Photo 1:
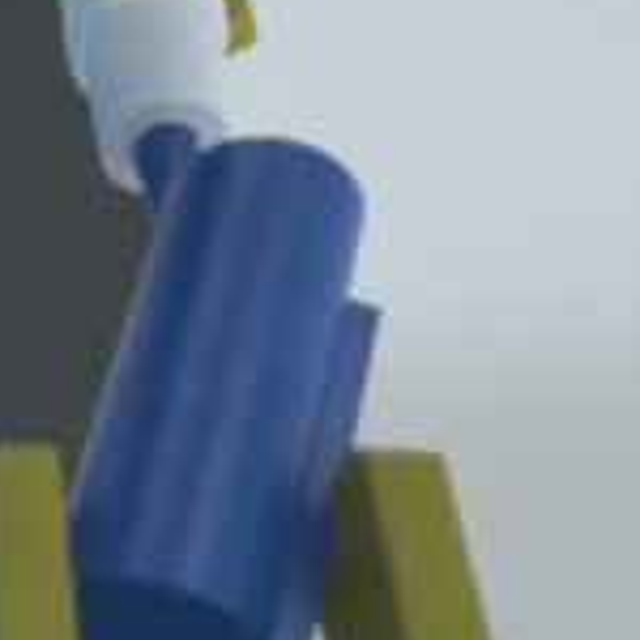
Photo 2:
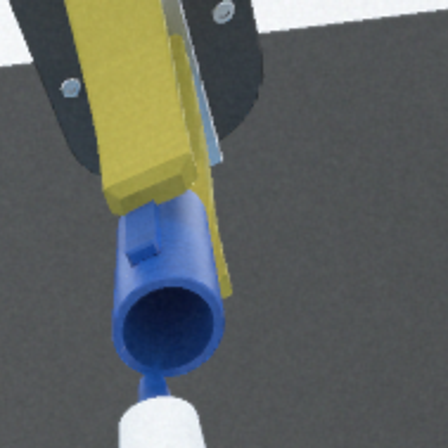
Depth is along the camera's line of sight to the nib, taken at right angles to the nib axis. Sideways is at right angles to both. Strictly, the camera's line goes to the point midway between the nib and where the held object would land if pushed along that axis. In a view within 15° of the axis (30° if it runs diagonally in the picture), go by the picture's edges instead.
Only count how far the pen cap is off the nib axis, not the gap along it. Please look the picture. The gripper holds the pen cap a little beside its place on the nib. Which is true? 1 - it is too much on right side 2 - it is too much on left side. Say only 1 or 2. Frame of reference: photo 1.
1

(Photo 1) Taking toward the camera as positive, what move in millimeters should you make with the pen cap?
-2.0 mm

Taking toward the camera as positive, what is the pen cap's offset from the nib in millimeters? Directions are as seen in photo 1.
2.0 mm

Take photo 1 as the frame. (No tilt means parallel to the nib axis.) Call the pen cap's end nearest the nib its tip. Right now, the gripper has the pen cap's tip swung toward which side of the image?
Right

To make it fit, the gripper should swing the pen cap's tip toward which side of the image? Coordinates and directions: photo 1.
Left

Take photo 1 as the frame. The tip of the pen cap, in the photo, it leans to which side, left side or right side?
right
